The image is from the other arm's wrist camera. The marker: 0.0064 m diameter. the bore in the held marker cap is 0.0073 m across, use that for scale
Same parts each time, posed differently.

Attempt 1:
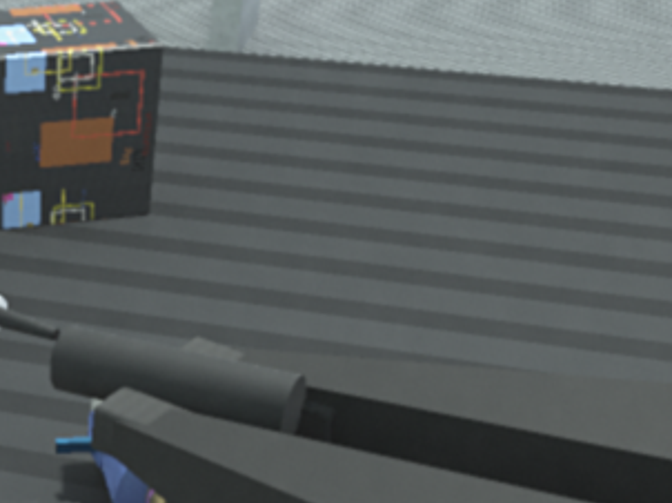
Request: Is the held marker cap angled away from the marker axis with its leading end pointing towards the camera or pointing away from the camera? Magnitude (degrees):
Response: Towards, 4°
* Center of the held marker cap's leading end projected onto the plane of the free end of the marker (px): (55, 354)

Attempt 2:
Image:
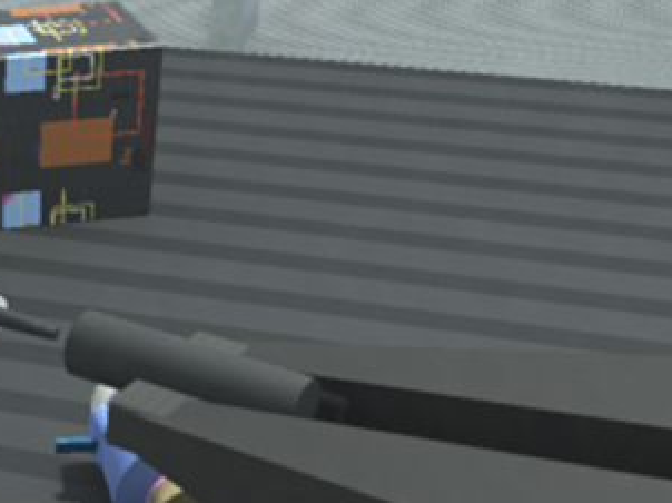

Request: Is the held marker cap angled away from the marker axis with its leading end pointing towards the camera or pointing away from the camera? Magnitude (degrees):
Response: 0°
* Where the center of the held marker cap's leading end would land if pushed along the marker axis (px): (56, 334)

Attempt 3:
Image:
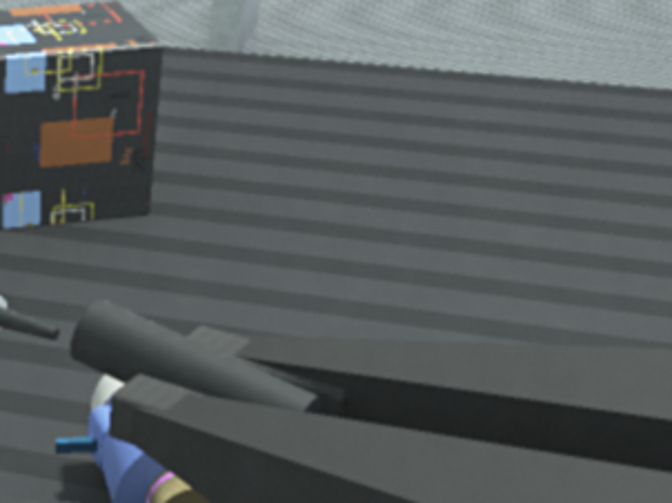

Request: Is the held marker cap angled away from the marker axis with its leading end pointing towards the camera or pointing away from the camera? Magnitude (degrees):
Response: Towards, 6°
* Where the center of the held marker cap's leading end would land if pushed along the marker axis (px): (70, 324)

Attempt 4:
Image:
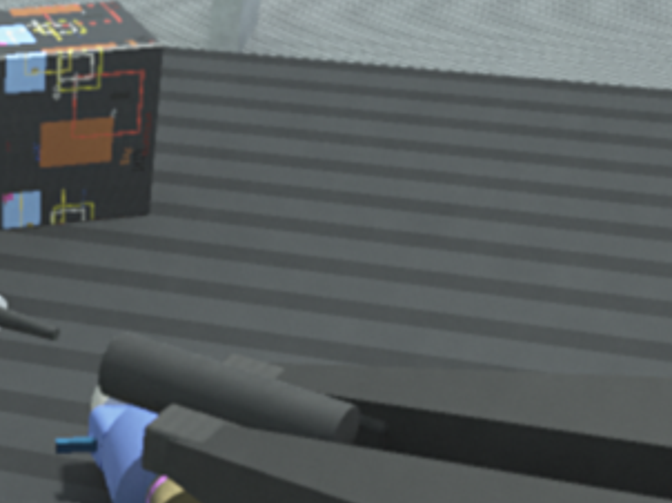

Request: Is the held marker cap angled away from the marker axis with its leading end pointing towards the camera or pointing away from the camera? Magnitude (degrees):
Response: 0°
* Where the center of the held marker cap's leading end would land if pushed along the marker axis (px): (55, 344)

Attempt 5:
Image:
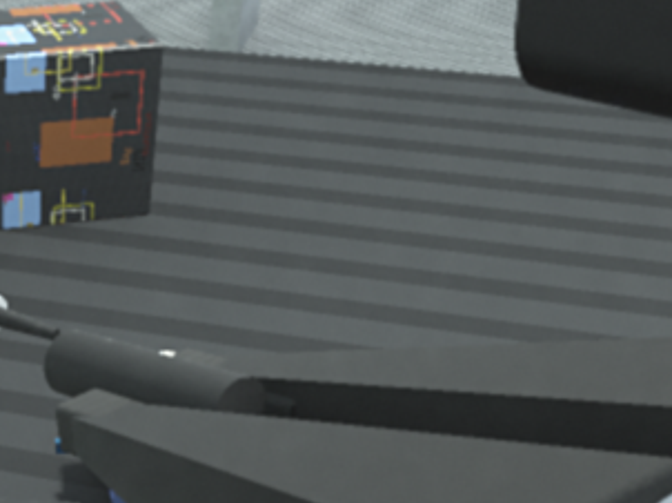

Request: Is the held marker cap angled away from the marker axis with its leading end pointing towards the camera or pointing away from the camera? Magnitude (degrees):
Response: Away, 21°
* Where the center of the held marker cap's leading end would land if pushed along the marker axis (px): (58, 358)

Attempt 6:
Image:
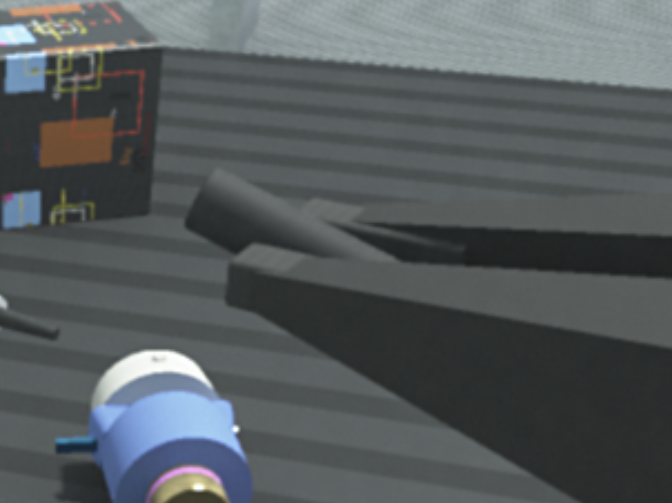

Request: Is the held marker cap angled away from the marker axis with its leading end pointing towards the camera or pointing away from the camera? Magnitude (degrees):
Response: Towards, 17°
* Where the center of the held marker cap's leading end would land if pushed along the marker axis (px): (141, 182)

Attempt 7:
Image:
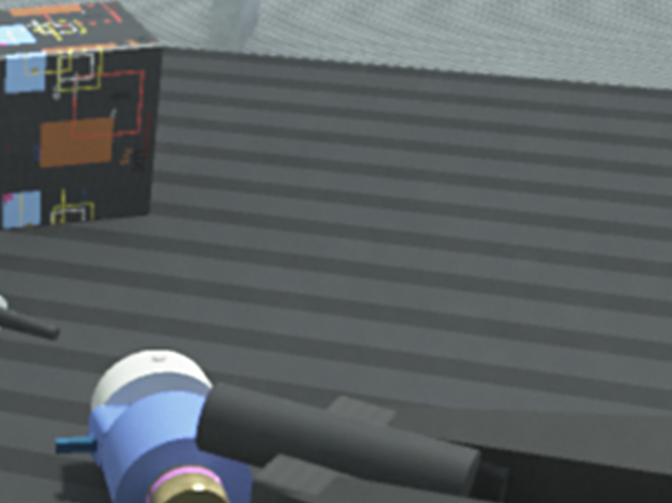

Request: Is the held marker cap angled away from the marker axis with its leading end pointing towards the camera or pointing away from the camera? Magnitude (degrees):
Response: Towards, 5°
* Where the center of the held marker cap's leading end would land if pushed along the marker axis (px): (45, 362)

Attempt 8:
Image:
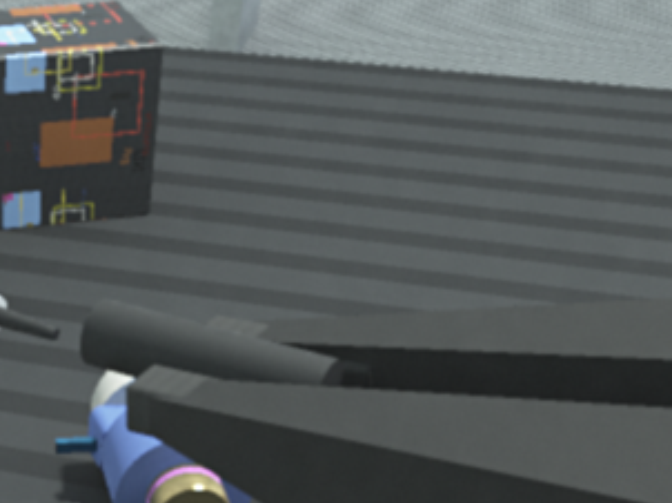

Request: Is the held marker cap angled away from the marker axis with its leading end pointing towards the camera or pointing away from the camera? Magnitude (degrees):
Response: Towards, 1°
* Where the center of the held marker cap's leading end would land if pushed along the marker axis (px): (57, 319)
